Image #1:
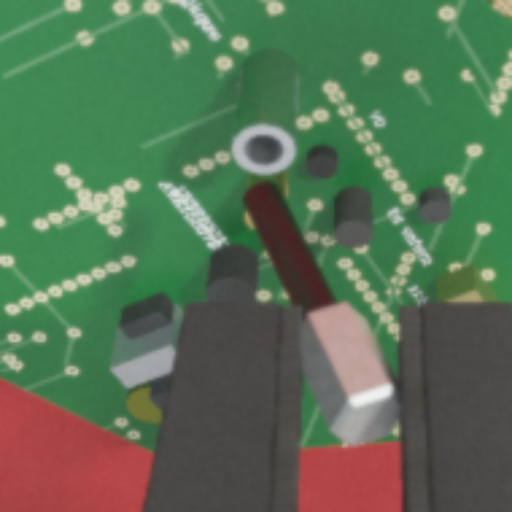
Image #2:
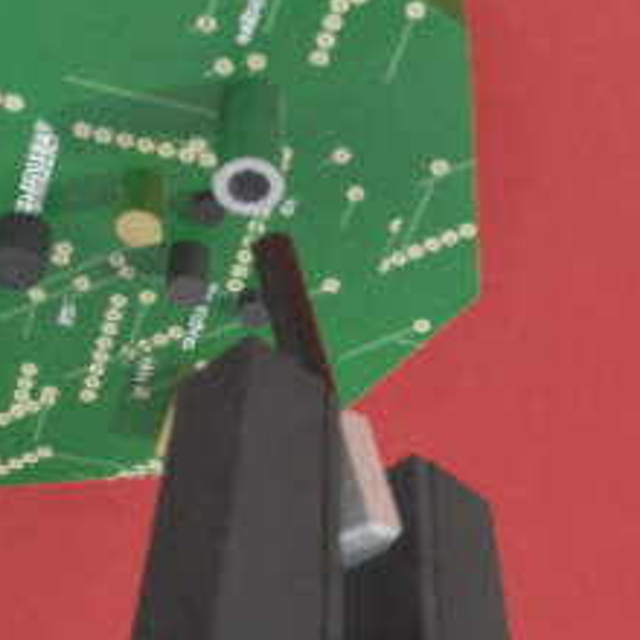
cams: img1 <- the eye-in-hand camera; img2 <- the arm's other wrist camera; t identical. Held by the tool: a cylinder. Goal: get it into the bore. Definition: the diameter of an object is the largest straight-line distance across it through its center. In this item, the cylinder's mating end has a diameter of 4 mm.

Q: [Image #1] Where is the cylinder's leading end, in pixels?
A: [261, 196]
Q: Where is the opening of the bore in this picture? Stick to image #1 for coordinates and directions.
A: [263, 149]
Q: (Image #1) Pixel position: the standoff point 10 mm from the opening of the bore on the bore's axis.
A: [259, 213]
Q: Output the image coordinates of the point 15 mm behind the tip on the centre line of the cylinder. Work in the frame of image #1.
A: [312, 300]
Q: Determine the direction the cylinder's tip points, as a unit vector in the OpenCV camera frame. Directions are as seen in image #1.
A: [-0.37, -0.54, 0.76]
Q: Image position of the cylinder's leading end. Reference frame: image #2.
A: [271, 244]
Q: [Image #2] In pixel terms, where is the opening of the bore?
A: [248, 186]
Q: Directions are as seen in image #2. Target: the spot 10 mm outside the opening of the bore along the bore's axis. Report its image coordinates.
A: [246, 254]
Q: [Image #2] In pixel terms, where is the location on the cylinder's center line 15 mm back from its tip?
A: [312, 389]
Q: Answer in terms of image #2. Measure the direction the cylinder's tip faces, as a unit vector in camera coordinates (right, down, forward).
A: [-0.26, -0.76, 0.60]
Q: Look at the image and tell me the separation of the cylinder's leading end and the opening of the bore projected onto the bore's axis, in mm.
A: 10.6
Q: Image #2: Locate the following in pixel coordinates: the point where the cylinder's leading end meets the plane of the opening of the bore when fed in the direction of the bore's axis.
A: [272, 172]
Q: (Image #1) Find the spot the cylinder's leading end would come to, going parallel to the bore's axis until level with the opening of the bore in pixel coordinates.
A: [266, 129]
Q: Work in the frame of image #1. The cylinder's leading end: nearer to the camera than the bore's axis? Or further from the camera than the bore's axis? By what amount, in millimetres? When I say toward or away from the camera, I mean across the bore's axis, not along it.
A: 2.9 mm nearer
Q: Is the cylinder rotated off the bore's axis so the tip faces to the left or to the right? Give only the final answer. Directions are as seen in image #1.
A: left
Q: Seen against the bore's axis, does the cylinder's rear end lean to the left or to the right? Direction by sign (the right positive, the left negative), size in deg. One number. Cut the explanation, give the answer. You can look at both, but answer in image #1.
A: 21.5
